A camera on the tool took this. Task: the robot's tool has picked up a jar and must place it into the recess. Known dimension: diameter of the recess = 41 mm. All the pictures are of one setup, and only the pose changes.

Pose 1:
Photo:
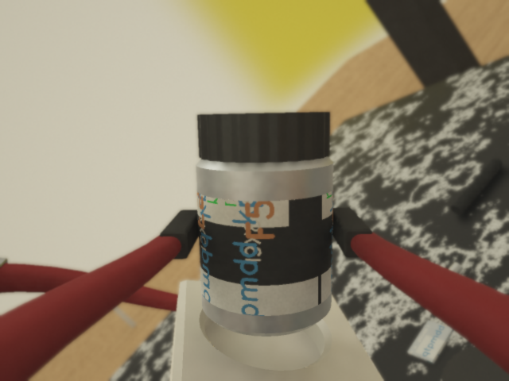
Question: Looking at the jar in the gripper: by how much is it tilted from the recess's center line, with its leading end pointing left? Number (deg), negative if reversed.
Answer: -10.5
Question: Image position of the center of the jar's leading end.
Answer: (266, 306)

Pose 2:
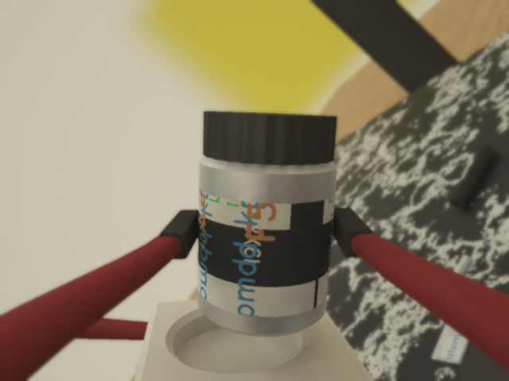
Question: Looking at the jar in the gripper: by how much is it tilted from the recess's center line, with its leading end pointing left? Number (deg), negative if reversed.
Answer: 3.3
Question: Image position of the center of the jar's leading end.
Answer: (261, 305)

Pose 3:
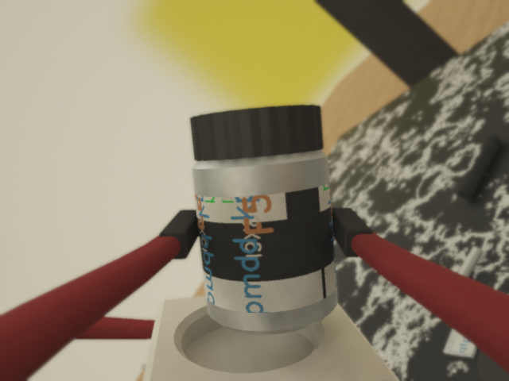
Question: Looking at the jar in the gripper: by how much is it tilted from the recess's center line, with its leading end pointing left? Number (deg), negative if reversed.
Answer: -3.0
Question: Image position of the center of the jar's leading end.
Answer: (272, 307)

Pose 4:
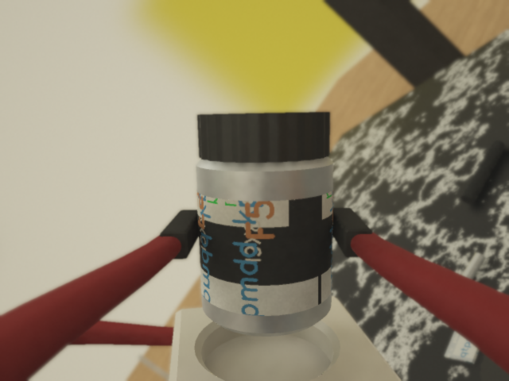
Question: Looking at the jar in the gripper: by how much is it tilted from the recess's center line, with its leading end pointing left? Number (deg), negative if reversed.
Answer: 0.0
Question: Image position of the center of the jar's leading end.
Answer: (266, 306)

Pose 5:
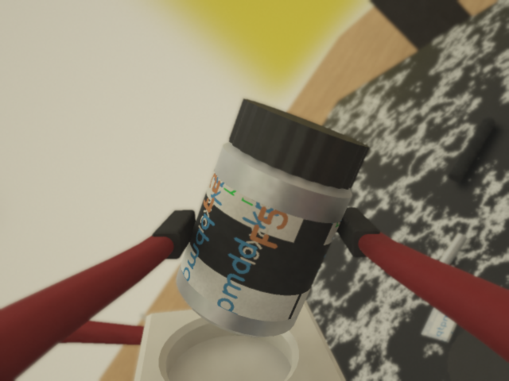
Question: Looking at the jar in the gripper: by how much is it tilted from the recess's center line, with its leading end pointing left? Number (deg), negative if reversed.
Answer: 21.6
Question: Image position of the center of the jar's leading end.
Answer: (235, 299)

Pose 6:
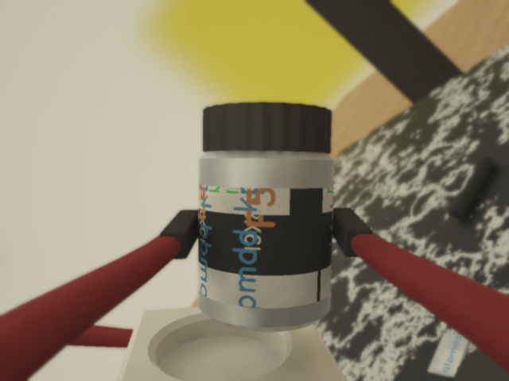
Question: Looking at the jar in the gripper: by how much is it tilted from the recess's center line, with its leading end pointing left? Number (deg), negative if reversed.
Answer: 1.5
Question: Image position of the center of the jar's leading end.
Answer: (263, 308)
